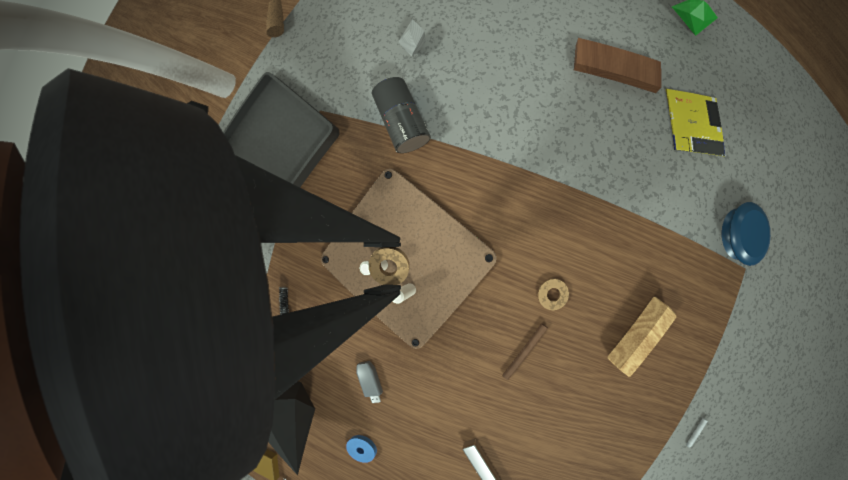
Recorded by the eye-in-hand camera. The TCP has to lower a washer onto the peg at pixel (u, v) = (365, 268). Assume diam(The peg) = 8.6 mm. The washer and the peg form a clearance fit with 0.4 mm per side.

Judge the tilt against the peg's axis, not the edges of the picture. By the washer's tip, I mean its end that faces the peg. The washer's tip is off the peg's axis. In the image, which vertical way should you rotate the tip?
Down

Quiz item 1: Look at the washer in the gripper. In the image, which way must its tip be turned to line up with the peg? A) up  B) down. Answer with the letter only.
B

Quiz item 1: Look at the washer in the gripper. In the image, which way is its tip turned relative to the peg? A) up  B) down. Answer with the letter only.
A

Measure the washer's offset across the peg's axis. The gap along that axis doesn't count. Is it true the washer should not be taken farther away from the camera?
No

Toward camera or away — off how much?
24.9 mm toward the camera.
